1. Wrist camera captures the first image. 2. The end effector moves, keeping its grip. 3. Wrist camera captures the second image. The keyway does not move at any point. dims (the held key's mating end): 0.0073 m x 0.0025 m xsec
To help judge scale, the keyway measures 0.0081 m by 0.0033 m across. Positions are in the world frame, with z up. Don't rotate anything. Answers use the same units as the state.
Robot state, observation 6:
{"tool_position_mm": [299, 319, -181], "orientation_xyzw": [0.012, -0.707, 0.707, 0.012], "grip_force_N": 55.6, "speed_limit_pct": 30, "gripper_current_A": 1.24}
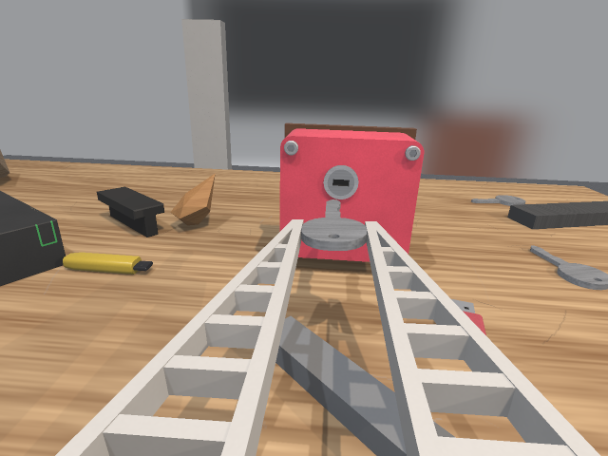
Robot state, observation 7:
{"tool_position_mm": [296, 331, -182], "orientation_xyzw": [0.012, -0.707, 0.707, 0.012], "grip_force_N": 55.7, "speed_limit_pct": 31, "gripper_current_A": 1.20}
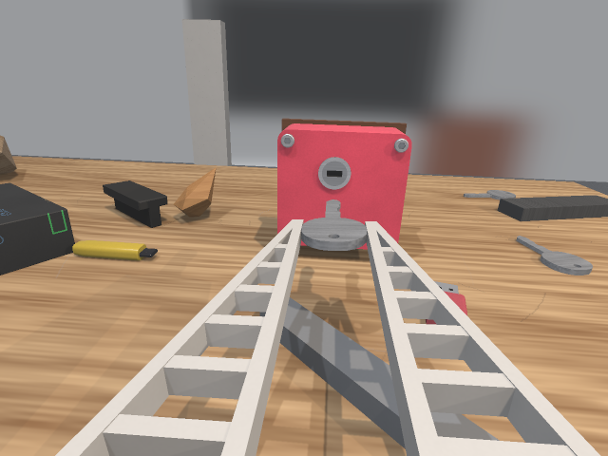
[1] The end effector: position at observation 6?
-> [299, 319, -181]
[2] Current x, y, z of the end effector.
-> [296, 331, -182]
